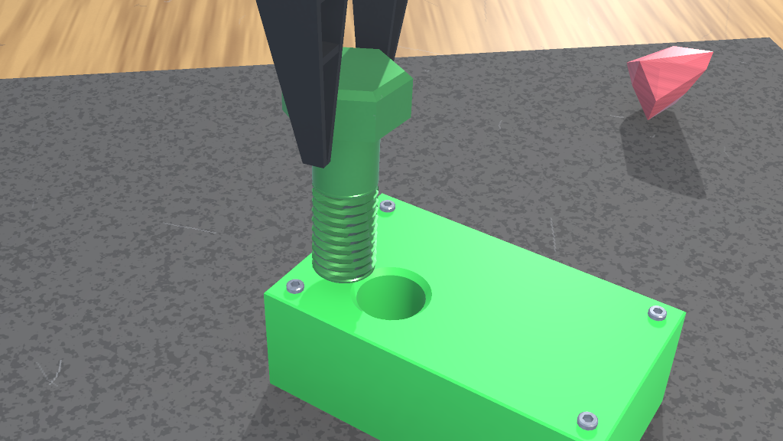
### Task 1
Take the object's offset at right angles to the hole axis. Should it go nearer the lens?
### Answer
Yes
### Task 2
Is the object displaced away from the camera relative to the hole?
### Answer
Yes
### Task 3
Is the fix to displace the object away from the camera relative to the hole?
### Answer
No
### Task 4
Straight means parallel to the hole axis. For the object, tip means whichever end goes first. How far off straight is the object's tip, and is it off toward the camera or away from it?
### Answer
3°, toward the camera
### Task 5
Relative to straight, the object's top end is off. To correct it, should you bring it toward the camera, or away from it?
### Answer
toward
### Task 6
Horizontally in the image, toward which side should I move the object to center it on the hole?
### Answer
The right.
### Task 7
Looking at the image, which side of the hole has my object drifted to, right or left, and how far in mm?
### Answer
Left, 11.7 mm
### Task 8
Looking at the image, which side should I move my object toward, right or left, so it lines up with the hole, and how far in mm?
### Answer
Right, 11.7 mm
